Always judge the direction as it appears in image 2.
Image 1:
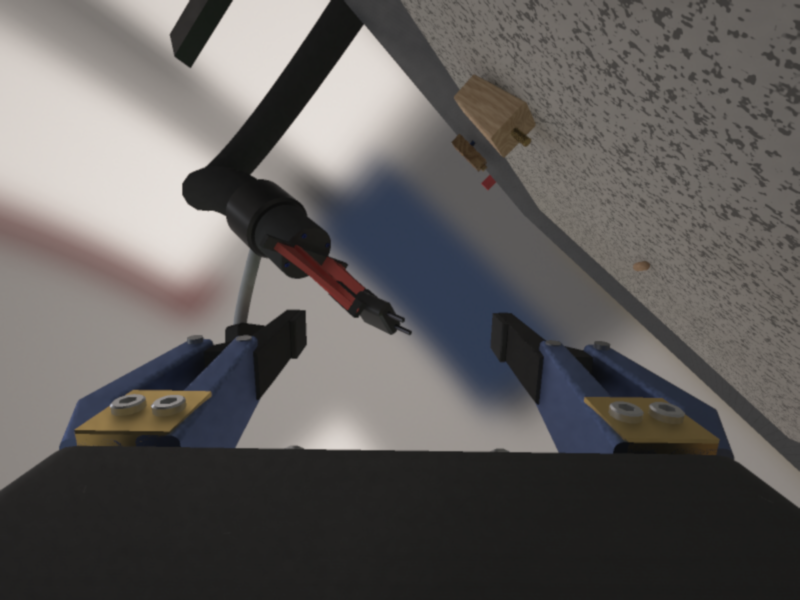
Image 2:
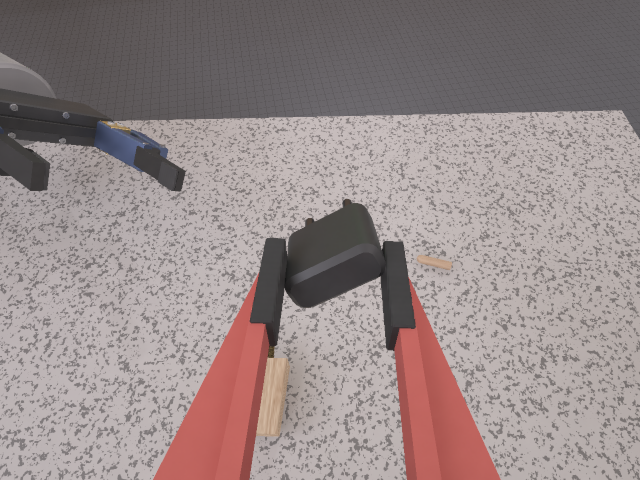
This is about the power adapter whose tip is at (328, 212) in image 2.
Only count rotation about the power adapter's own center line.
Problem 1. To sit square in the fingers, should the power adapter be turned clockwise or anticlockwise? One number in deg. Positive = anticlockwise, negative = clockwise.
-29
